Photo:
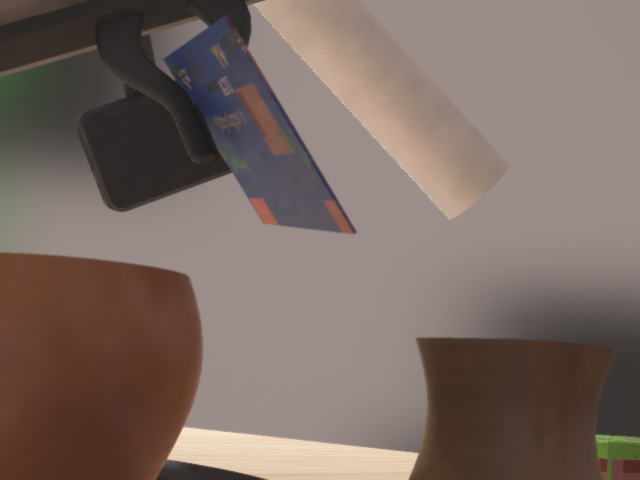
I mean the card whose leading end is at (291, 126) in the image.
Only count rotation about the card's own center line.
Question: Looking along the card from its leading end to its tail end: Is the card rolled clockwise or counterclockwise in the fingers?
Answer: Counterclockwise
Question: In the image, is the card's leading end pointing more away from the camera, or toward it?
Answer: Toward
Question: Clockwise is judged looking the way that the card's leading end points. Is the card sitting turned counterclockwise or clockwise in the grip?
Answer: Clockwise
